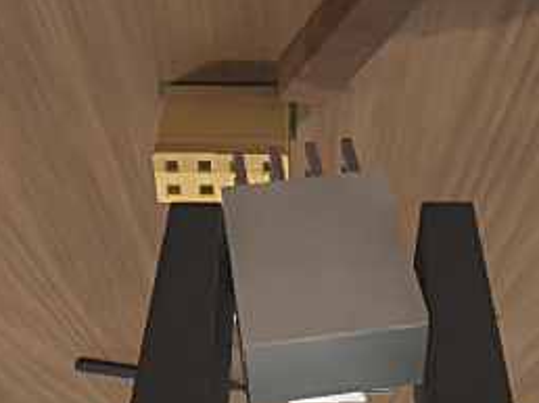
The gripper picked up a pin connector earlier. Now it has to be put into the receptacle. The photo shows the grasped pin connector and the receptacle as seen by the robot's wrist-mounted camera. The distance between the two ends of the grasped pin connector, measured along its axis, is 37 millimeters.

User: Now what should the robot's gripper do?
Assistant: Tilt the pin connector's rear end 9.1° left and 2.6° farther from the camera, pivoting on its tip. Move the pin connector 10.2 mm left and 13.1 mm farther from the camera. Then push it straight in.
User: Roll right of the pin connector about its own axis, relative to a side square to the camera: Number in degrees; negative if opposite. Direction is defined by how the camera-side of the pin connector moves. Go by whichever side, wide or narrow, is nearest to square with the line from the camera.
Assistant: 8.3
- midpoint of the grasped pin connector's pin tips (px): x=292, y=161
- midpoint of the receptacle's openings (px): x=221, y=179
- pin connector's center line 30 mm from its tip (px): x=327, y=321
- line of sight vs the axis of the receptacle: 43.2°
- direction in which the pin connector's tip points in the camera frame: [-0.16, -0.66, 0.73]
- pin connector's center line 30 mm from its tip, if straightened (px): x=287, y=328
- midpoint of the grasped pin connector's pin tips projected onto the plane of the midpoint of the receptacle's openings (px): x=293, y=119
